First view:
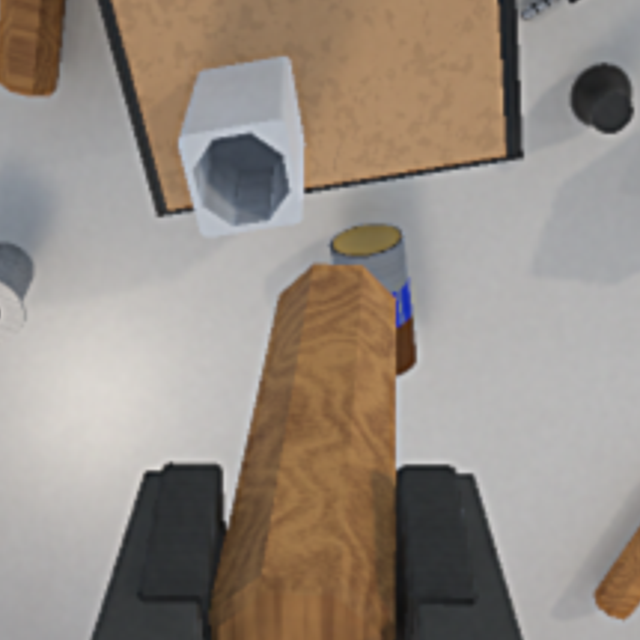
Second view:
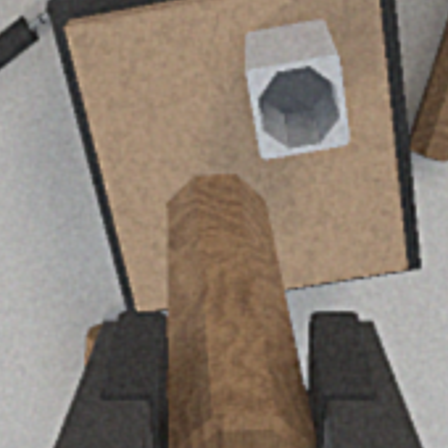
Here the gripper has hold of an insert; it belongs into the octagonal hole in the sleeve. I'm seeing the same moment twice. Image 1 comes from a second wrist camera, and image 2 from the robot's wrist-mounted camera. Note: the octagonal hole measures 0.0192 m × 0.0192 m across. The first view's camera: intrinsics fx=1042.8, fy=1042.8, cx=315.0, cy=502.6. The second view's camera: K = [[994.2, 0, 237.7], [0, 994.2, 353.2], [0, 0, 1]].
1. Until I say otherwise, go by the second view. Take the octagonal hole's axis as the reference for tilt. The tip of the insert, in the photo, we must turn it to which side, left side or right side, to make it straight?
right
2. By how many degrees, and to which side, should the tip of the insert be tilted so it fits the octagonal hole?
3° to the right
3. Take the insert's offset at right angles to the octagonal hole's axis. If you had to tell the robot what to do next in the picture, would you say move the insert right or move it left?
I'd say move it right.
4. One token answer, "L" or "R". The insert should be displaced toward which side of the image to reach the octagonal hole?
R
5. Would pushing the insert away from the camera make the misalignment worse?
Yes
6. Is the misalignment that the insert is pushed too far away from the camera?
Yes
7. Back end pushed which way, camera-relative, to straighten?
Toward the camera.
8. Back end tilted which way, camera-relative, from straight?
Away from the camera.
